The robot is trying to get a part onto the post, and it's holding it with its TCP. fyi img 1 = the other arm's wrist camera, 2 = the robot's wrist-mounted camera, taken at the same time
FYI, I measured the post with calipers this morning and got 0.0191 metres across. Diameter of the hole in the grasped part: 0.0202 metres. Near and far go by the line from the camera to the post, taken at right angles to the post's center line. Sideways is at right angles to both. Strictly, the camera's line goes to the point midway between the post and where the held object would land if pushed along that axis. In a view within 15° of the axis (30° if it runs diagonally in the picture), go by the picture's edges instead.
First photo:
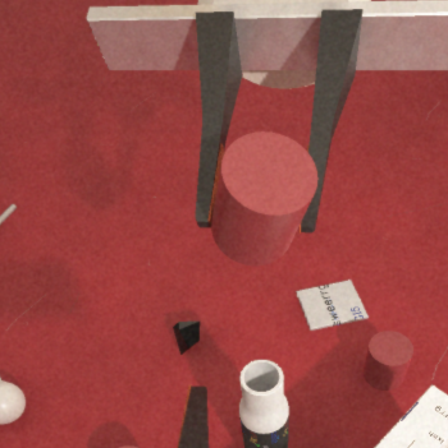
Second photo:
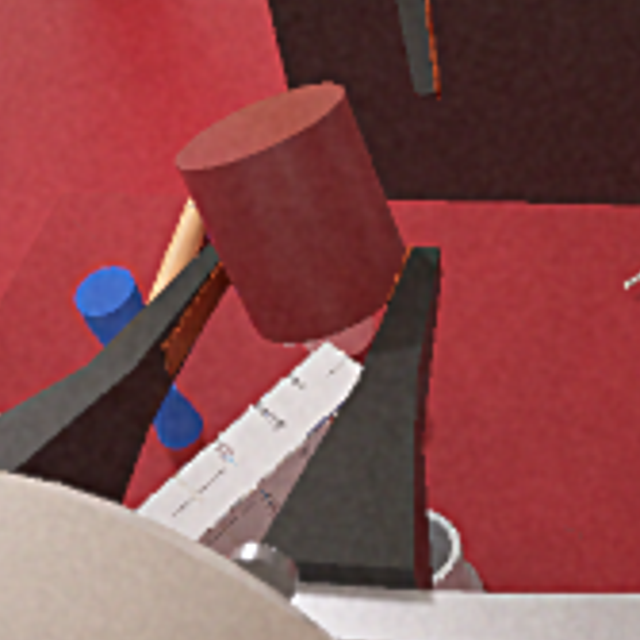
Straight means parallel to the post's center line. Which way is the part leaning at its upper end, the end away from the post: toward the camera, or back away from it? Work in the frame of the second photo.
Back away from it

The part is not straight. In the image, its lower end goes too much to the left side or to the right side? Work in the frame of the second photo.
right
